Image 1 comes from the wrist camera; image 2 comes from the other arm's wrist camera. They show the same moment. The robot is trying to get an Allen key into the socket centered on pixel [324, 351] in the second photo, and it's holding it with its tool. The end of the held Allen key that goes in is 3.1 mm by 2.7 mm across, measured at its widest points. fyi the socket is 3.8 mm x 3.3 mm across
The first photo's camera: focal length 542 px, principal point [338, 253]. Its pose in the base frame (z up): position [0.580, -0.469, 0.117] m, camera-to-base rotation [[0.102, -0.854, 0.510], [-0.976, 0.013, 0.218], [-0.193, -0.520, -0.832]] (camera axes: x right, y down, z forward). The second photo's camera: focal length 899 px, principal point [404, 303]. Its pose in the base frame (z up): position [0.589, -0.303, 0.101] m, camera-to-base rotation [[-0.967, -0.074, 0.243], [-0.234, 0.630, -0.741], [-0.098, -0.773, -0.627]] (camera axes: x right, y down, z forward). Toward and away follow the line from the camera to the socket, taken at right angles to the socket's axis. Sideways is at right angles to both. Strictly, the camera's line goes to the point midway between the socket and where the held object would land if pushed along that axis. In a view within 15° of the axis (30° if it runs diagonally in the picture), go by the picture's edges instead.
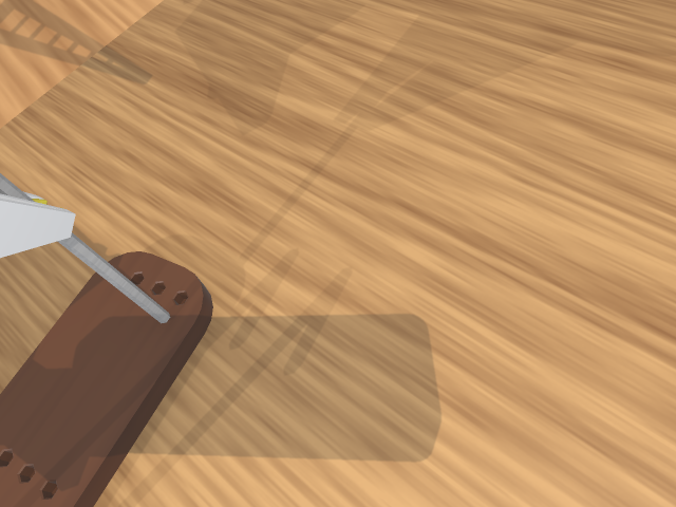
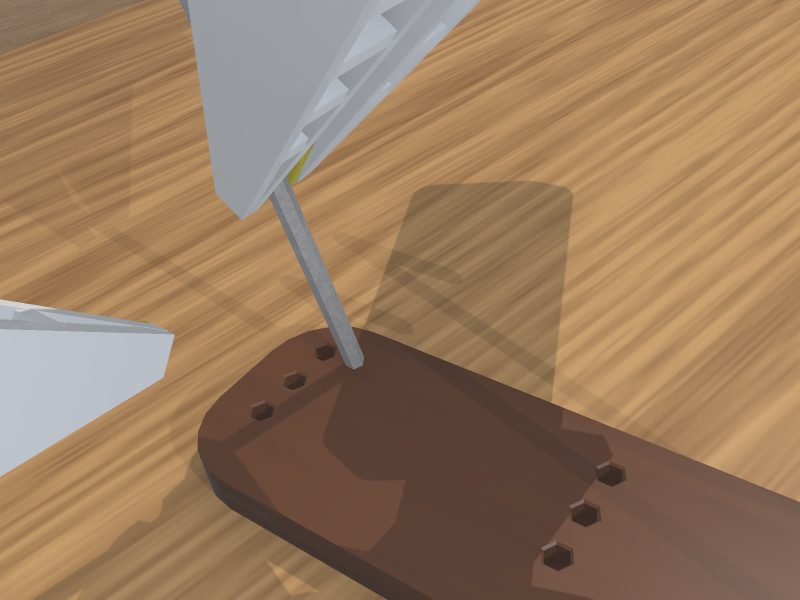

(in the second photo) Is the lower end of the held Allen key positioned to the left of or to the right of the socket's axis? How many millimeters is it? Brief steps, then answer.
Leading end at [355, 362], socket at [324, 351]
Gap along the axis ≈ 0.4 mm
Pushed straight in, it lands at [355, 364]
Its miss has a component of 28.4 px to the right
Scale that way ≈ 6.35 px/mm
Offset = 28.4 / 6.35 = 4.5 mm
So: right, 4.5 mm
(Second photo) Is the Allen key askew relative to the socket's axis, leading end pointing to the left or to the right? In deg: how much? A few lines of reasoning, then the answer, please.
Leading end at [355, 362]
30 mm back along its center line: [295, 227]
If it were straight, that would be at [326, 199]
The difference has a component of 35.0 px to the left
At about 7.53 px/mm, that's 35.0 / 7.53 = 4.6 mm
Its top leans asin(4.6 / 30) = 9° that way, so its leading end points to the right
So: right, 9 degrees
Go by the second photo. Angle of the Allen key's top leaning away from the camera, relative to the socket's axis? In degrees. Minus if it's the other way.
-8
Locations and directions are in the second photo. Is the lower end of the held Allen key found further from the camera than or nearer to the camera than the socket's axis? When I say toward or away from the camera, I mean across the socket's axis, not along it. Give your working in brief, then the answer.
The second photo: leading end at [355, 362], socket at [324, 351]
The first photo: leading end at [165, 318], socket at [180, 297]
Let g be the gap along the axis, d the offset away from the second photo's camera, and s the offset to the right in the second photo
s ≈ 4.5 mm
In the second photo it looks -2.6 mm out along the axis: 0.75 g + 0.66 d - 0.01 s = -2.6
In the first photo it looks -5.9 mm across the axis (right is positive): 0.89 d - 0.45 s = -5.9
Solving: g = 0.4 mm, d = -4.4 mm
So: nearer
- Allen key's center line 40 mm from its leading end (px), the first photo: [38, 215]
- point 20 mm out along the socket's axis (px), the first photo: [140, 256]
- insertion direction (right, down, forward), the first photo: [0.19, 0.52, 0.83]
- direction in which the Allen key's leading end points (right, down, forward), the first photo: [0.37, 0.58, 0.73]
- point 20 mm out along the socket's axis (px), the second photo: [303, 250]
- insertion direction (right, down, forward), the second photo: [0.10, 0.77, 0.63]
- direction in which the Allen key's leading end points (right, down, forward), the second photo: [0.22, 0.64, 0.74]
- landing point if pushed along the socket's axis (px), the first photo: [166, 319]
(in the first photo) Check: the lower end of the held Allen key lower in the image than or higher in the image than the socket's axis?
lower
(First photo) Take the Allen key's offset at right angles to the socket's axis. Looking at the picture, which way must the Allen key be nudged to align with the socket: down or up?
Up
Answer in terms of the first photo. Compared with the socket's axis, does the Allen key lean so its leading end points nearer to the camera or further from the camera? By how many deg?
nearer, 12 degrees
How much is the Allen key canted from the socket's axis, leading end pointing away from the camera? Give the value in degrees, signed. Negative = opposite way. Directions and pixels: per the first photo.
-12
